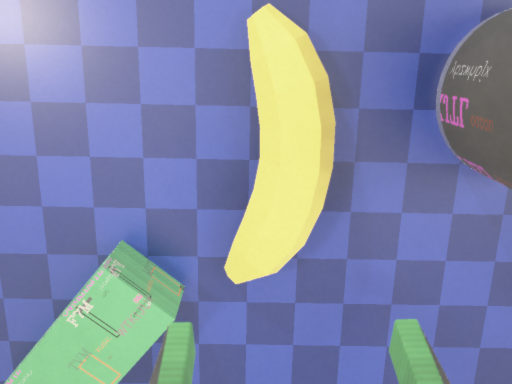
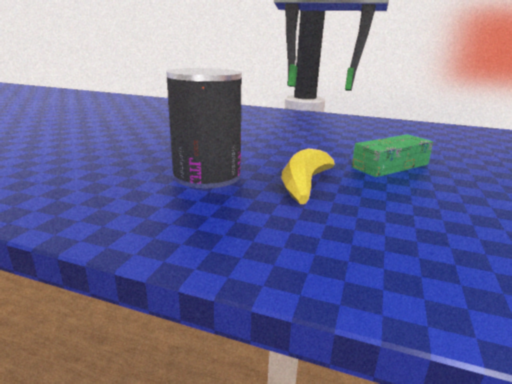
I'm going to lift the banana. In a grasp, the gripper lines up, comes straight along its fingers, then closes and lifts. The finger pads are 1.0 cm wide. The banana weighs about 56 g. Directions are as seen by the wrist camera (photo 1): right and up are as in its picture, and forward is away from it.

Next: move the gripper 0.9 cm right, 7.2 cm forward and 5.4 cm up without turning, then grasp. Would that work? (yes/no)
yes

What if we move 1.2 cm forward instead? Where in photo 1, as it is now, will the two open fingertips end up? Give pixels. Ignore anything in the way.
(199, 325) and (379, 323)

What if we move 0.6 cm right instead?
(216, 337) and (413, 335)
